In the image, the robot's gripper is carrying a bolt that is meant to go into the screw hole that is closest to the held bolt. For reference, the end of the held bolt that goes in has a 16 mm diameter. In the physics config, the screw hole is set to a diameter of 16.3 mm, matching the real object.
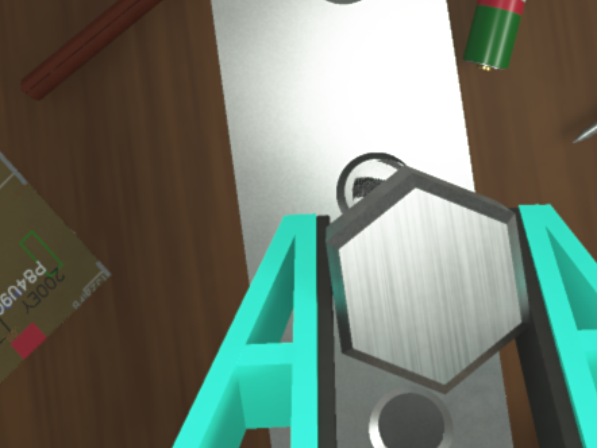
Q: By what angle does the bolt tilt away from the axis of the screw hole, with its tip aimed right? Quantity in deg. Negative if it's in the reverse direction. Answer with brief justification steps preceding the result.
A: Tip at [383, 190]
50 mm back along its center line: [399, 223]
If it were straight, that would be at [370, 223]
The difference has a component of 28.8 px right
At about 5.37 px/mm, that's 28.8 / 5.37 = 5.4 mm
Its back end leans asin(5.4 / 50) = 6° that way, so its tip points left
Answer: -6
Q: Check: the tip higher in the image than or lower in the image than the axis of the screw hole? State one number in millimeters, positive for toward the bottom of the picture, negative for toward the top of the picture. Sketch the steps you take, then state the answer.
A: Tip at [383, 190], screw hole at [376, 192]
Gap along the axis ≈ 1.8 mm
Pushed straight in, it lands at [384, 189]
Its miss has a component of 3.1 px toward the top of the picture
Scale that way ≈ 4.08 px/mm
Offset = 3.1 / 4.08 = 0.8 mm
Answer: -0.8
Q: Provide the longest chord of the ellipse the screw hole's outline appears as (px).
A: 67 px
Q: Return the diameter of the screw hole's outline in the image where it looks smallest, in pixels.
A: 65 px
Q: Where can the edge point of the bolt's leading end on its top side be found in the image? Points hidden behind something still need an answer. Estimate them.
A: [383, 160]
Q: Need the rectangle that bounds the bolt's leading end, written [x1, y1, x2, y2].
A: [354, 160, 413, 220]
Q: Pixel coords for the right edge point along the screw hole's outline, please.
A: [409, 193]
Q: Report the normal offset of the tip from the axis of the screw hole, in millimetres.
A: 2.0 mm
